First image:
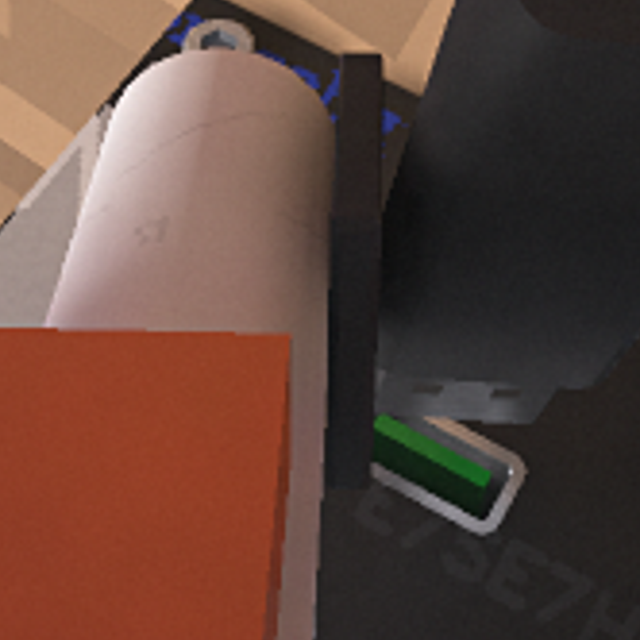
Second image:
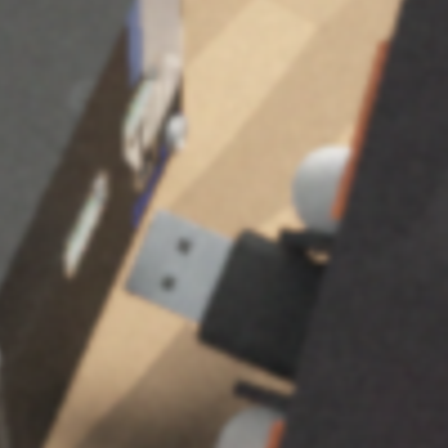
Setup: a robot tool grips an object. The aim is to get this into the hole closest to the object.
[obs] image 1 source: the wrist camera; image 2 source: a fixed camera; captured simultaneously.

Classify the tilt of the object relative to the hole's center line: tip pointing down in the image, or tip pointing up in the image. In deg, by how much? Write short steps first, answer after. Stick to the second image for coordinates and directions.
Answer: Tip at [142, 249]
20 mm back along its center line: [275, 308]
If it were straight, that would be at [282, 290]
The difference has a component of 19.1 px down in the image
At about 7.64 px/mm, that's 19.1 / 7.64 = 2.5 mm
Its back end leans asin(2.5 / 20) = 7° that way, so its tip points up in the image
Answer: 7° up

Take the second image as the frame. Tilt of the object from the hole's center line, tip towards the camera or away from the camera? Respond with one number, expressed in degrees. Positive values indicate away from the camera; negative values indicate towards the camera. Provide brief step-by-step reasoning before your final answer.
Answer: If it were straight, the object would be seen about 78° from end-on
It's seen about 75° from end-on
Its back end leans 78 - 75 = 3° towards the camera, so its tip points away from the camera
Answer: +3

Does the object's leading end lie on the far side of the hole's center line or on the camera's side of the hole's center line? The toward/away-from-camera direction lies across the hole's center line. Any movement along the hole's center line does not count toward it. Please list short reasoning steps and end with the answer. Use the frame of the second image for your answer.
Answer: The second image: tip at [142, 249], hole at [85, 223]
The first image: tip at [450, 389], hole at [426, 455]
Let g be the gap along the axis, d the offset away from the second image's camera, and s the offset downward in the second image
s ≈ 1.3 mm
In the second image it looks 8.3 mm out along the axis: 0.97 g + 0.24 d = 8.3
In the first image it looks 4.7 mm out along the axis: 0.36 g + 0.92 d + 0.16 s = 4.7
Solving: g = 8.1 mm, d = 1.7 mm
Answer: Far side

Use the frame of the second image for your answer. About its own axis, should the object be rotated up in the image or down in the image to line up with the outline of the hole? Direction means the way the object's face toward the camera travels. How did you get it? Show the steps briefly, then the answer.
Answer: Across its tip, its midline runs from [124, 291] to [160, 208]
Matched to the hole, that would run from [121, 284] to [162, 216]
So it's rolled about 29° down in the image
Answer: Up

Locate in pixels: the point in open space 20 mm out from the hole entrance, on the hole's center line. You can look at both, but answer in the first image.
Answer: [443, 340]

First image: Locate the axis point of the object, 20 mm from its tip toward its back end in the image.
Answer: [516, 268]

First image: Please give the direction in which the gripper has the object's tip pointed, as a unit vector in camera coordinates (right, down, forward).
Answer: [-0.22, 0.47, 0.85]

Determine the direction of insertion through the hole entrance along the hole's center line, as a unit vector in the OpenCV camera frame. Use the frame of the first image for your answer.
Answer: [-0.09, 0.52, 0.85]

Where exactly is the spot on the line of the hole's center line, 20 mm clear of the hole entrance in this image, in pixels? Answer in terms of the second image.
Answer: [225, 263]

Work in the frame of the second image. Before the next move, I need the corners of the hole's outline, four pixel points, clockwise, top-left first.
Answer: [101, 177], [103, 197], [70, 270], [68, 250]

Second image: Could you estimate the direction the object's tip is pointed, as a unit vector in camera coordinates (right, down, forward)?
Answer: [-0.90, -0.34, 0.27]

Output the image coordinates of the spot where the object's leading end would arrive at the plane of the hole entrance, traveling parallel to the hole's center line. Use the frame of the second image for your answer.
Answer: [86, 233]

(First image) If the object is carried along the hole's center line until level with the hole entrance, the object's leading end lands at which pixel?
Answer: [443, 433]
